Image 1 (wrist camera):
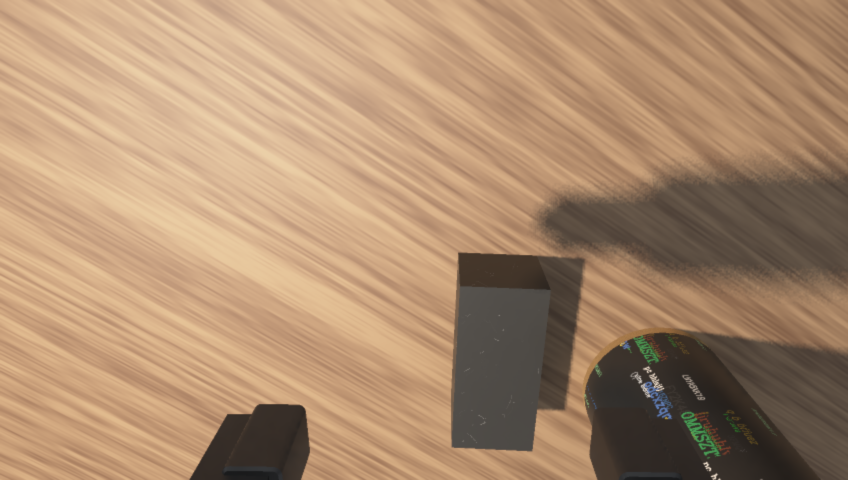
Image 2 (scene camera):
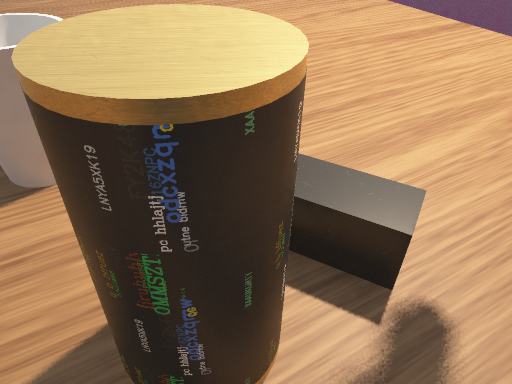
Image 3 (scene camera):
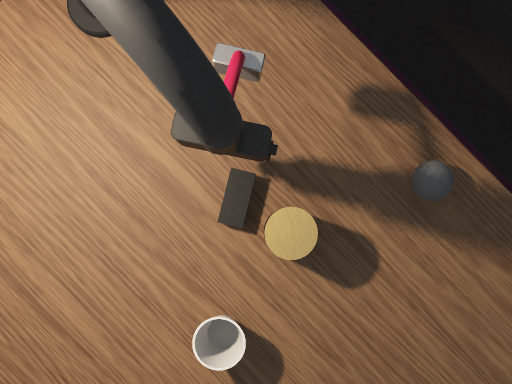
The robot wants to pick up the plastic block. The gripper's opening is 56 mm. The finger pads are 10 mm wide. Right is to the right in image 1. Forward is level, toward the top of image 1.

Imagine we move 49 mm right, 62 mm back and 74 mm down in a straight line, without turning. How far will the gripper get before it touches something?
About 81 mm
